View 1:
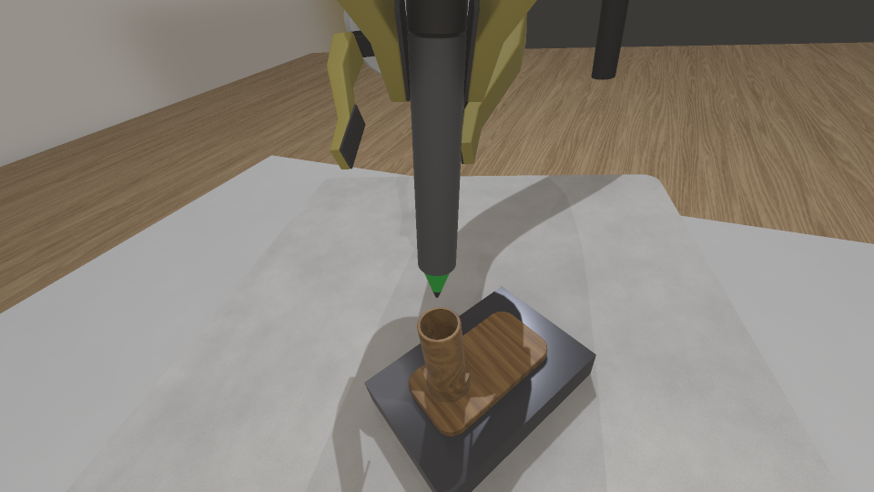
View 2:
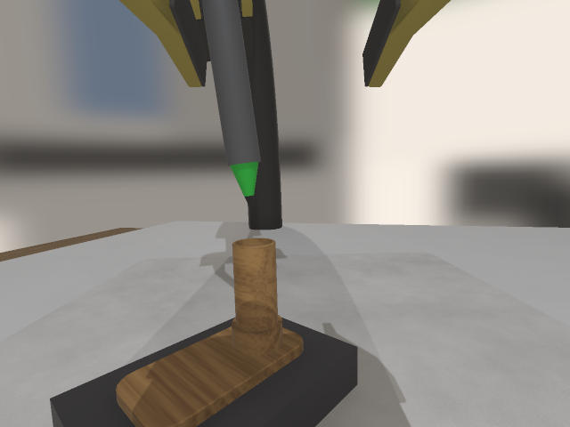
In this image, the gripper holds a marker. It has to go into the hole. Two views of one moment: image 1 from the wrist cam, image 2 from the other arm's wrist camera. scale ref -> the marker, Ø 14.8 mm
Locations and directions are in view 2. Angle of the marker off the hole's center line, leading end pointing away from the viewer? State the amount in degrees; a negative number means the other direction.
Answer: 1
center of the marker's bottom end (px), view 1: (436, 296)
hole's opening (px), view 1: (438, 323)
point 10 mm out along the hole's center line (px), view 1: (436, 309)
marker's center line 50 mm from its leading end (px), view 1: (436, 192)
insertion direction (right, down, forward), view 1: [0.11, 0.77, 0.63]
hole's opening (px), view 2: (254, 242)
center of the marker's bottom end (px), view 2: (250, 206)
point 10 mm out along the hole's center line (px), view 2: (253, 220)
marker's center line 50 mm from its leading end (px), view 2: (233, 90)
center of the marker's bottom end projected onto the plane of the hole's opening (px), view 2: (252, 242)
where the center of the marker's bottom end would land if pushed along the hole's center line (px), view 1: (441, 321)
